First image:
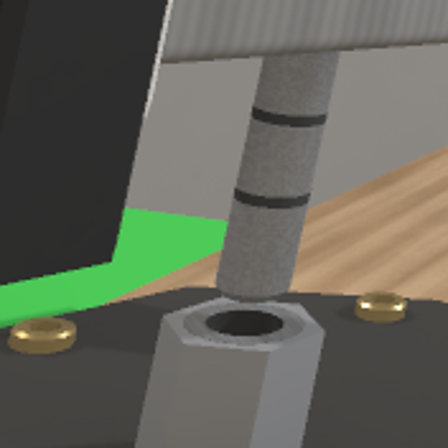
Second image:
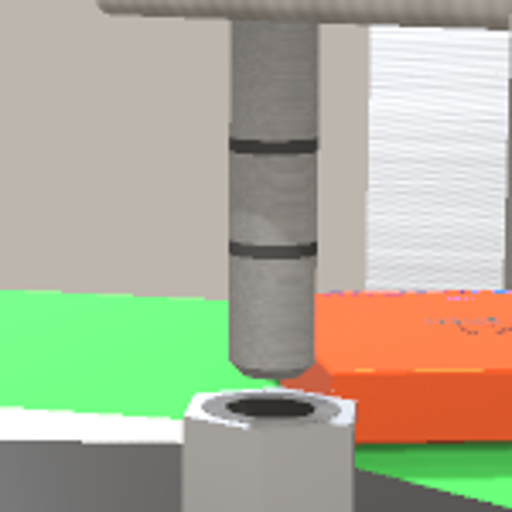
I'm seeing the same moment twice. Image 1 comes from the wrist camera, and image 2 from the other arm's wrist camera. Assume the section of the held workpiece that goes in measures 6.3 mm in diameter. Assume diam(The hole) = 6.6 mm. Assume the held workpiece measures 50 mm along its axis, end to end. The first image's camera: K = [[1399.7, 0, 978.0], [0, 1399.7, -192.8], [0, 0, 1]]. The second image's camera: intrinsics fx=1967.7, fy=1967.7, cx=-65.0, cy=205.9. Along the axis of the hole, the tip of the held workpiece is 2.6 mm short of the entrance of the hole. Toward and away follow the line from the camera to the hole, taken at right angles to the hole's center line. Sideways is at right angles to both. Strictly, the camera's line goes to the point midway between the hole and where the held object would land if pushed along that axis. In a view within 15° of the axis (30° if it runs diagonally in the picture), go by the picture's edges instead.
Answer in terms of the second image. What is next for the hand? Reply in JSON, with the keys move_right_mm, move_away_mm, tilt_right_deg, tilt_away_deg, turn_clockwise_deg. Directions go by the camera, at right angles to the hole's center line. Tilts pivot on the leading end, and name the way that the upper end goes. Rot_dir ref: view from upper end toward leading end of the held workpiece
{"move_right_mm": 0.0, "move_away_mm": 0.0, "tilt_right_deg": 0, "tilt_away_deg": 0, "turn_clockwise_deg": 0}
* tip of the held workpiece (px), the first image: x=250, y=294
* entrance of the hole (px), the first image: x=244, y=323
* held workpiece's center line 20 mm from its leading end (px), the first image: x=296, y=80
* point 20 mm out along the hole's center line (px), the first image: x=290, y=108
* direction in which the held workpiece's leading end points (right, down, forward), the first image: [-0.19, 0.98, -0.05]
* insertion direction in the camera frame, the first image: [-0.19, 0.98, -0.04]
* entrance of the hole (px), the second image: x=270, y=408
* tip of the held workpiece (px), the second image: x=271, y=373
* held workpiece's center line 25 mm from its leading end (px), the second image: x=274, y=32
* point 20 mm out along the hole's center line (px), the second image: x=274, y=138
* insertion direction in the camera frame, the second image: [0.01, 0.99, 0.14]
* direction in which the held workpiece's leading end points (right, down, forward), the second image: [0.01, 0.99, 0.13]
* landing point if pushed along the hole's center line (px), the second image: x=270, y=408
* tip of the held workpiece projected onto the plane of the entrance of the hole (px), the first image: x=244, y=323
